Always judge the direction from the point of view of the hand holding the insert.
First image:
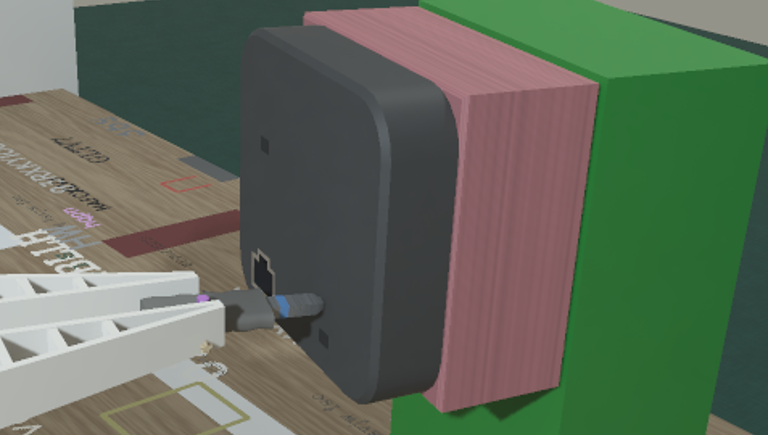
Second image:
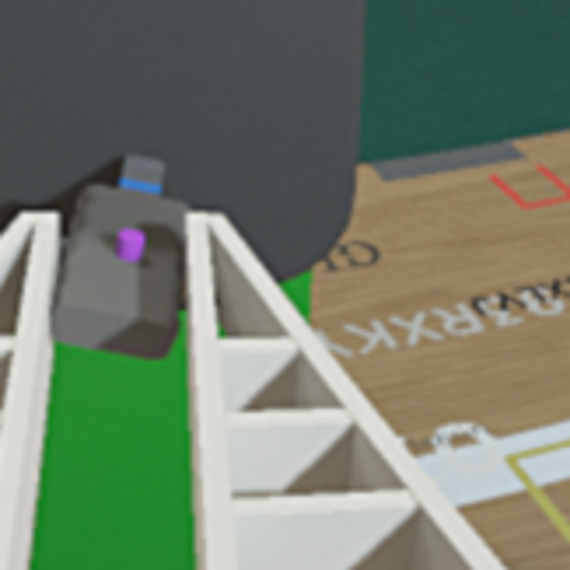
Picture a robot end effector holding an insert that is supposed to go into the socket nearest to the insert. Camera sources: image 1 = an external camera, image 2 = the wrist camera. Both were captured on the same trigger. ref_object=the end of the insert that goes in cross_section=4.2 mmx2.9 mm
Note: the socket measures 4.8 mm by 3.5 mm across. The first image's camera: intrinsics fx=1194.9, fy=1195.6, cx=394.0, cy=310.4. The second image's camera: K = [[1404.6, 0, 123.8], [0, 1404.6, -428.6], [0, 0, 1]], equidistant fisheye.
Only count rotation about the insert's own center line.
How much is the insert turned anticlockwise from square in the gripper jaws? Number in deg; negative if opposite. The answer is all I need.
-11
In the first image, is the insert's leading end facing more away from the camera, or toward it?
Away
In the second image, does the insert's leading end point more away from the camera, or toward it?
Away
